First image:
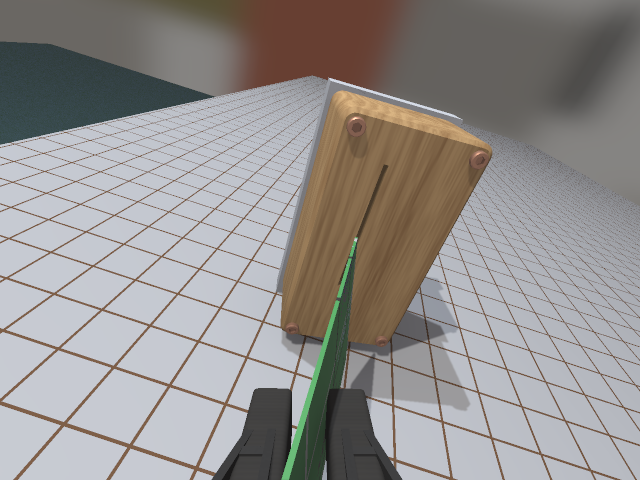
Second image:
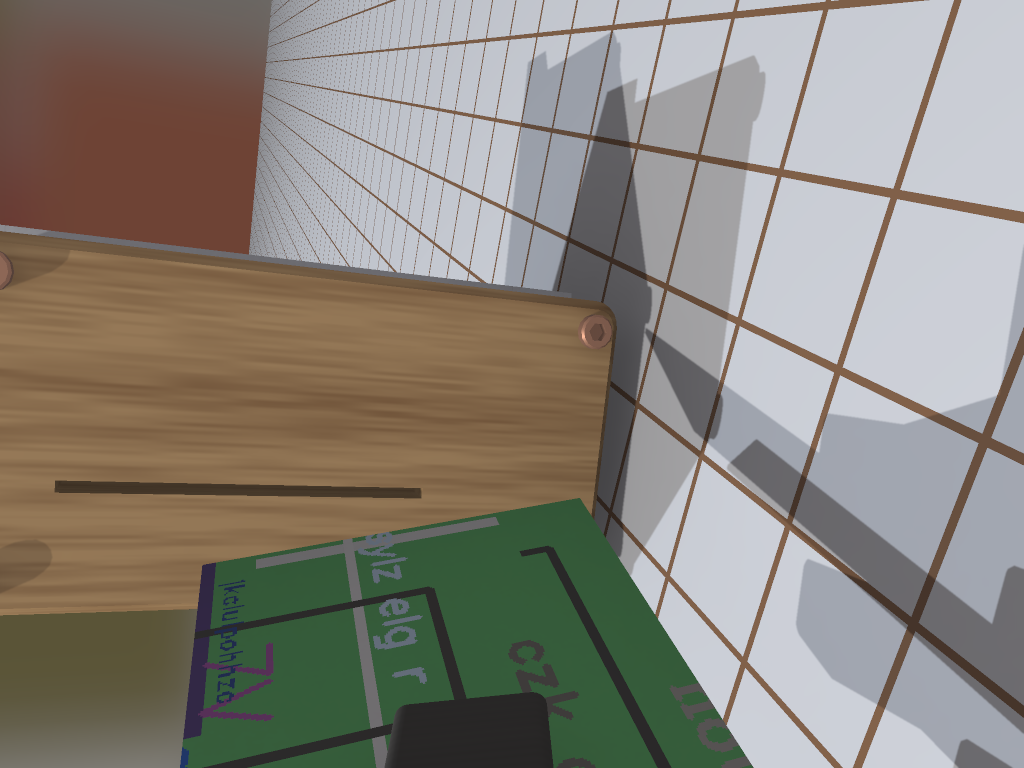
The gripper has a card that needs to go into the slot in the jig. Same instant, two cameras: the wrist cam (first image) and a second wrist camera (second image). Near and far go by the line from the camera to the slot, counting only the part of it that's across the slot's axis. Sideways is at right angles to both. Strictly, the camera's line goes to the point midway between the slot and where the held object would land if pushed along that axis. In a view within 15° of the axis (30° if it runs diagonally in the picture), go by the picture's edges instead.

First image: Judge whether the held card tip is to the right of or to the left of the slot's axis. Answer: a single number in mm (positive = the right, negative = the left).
-10.0
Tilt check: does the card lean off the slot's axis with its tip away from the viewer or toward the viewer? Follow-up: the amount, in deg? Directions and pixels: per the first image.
11° away
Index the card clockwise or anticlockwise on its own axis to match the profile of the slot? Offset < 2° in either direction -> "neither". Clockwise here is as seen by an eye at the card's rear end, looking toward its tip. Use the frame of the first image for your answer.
Clockwise
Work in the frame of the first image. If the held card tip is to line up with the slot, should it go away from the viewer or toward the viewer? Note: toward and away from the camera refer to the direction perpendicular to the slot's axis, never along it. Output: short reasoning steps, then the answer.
The first image: tip at (350, 304), slot at (360, 232)
The second image: tip at (401, 531), slot at (252, 490)
Let g be the gap along the axis, d the offset away from the first image's camera, and s the offset to the right in the first image
s ≈ -10.0 mm
In the first image it looks 23.9 mm out along the axis: 0.54 g + 0.84 d + 0.06 s = 23.9
In the second image it looks 18.1 mm across the axis (right is positive): 0.98 d - 0.2 s = 18.1
Solving: g = 19.8 mm, d = 16.4 mm
Final answer: Toward
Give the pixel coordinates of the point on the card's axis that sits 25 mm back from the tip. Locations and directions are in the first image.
(338, 354)
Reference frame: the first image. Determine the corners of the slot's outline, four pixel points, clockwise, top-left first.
(383, 165), (388, 167), (341, 285), (337, 284)
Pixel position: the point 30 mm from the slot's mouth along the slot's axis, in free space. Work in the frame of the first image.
(375, 282)
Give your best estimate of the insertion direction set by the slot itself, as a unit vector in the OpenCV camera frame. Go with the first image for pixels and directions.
[-0.06, -0.54, 0.84]
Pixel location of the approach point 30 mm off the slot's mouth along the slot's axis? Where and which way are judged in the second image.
(268, 549)
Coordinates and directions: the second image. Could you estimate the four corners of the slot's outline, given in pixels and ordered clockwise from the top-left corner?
(59, 480), (419, 488), (418, 498), (58, 492)
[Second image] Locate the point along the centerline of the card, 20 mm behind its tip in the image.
(425, 623)
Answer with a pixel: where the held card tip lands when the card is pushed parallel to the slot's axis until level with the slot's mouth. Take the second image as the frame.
(373, 496)
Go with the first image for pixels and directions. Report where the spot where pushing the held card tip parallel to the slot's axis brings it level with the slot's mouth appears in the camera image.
(343, 270)
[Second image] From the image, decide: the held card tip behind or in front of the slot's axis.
Behind
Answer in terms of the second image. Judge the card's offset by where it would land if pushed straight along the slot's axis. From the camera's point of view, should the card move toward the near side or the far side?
Toward the near side.
